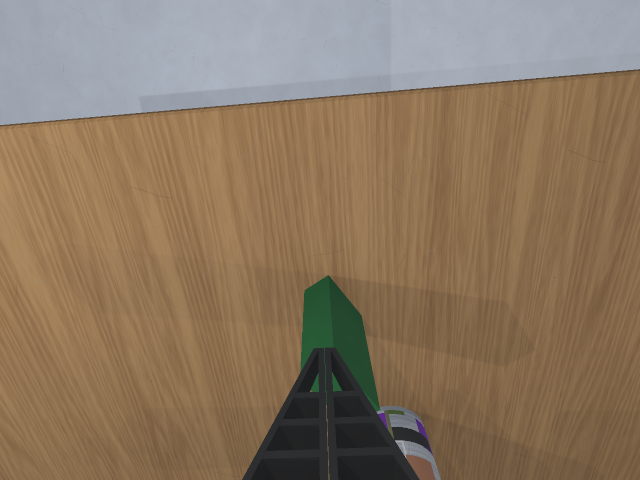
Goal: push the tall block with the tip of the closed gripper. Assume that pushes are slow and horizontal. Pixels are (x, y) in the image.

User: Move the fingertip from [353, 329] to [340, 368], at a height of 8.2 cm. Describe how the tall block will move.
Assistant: It starts to tip over.

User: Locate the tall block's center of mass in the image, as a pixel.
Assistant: [336, 341]
